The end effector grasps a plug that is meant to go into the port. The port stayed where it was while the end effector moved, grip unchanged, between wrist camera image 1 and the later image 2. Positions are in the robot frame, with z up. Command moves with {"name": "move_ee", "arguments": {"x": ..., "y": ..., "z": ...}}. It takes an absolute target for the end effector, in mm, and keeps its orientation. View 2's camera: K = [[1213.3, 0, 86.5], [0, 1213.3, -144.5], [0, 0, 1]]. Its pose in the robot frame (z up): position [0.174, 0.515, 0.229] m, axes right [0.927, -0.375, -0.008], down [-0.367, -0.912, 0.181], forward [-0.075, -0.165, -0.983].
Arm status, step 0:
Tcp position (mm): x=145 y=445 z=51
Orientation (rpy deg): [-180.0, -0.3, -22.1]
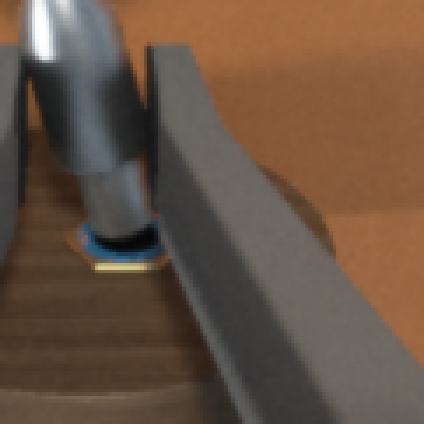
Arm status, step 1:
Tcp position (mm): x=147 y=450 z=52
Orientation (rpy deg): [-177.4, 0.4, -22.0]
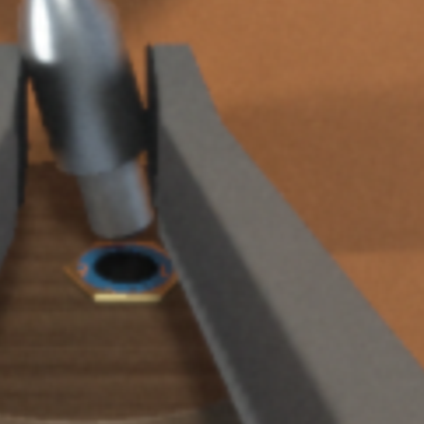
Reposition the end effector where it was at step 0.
{"name": "move_ee", "arguments": {"x": 145, "y": 445, "z": 51}}
